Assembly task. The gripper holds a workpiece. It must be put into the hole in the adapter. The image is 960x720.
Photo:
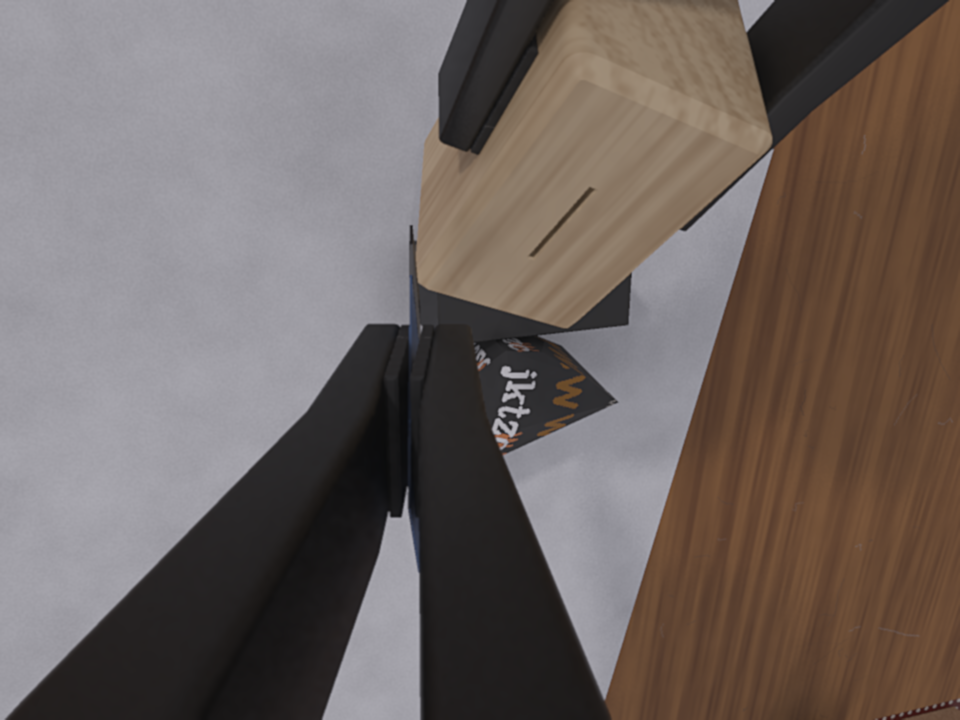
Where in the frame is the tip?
(415, 268)

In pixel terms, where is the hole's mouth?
(559, 225)

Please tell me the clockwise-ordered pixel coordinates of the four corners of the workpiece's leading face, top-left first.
(409, 226), (413, 226), (420, 305), (417, 305)

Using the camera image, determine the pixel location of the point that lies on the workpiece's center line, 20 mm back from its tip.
(414, 373)

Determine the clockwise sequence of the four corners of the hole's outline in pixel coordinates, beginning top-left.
(589, 188), (595, 190), (533, 259), (528, 257)

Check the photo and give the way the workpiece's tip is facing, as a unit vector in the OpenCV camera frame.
[-0.05, -0.78, 0.62]

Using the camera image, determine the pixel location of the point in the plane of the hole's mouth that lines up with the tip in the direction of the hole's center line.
(417, 239)

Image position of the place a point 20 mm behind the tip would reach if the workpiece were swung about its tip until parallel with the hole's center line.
(406, 384)

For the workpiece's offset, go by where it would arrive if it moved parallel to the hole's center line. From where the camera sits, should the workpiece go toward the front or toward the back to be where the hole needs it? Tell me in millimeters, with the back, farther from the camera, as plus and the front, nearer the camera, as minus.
-3.6 mm

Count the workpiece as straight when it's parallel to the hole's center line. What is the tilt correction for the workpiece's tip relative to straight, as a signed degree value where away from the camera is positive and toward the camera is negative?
-8°

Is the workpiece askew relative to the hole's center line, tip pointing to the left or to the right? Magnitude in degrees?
4 deg left

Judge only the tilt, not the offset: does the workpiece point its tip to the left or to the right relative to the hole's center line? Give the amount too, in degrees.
4 deg left

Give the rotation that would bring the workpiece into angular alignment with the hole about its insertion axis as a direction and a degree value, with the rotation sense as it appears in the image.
clockwise 26 deg
